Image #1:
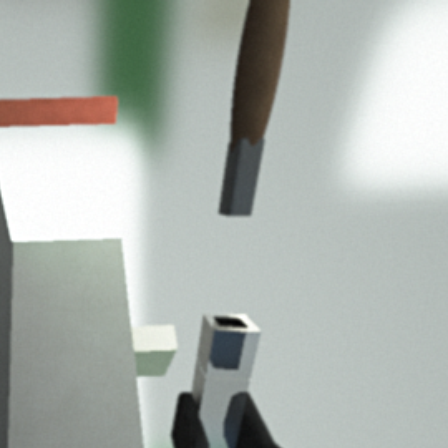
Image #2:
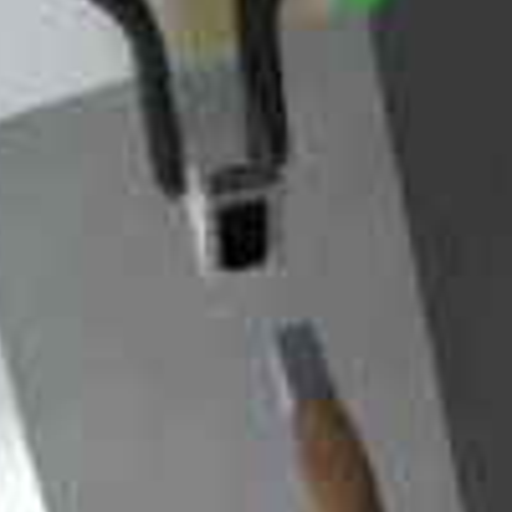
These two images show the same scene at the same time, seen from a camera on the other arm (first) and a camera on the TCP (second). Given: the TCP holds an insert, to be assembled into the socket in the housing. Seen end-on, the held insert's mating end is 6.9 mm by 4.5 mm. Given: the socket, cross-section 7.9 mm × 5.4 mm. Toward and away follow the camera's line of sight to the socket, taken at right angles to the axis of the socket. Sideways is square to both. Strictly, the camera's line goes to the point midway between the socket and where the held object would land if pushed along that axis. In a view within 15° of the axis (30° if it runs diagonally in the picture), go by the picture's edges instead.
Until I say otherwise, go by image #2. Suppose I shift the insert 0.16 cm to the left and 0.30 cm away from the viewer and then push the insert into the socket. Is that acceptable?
Not yet. That move goes the wrong way. Twist the insert 6° clockwise, as seen from its back end. Shift the insert 0.16 cm to the left and 0.30 cm toward the viewer. Then slide it straight in.
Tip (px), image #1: [234, 215]
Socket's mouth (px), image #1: [230, 322]
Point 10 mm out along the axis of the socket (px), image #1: [239, 272]
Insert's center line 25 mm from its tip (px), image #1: [261, 46]
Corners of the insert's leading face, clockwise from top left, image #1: [216, 214], [238, 214], [252, 216], [228, 216]
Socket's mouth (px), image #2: [244, 237]
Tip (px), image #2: [293, 352]
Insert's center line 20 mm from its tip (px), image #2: [332, 466]
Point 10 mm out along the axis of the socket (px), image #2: [257, 284]
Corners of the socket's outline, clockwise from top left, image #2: [219, 209], [267, 200], [267, 263], [221, 271]
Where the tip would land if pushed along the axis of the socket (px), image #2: [263, 253]
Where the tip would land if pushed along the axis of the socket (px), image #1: [216, 318]
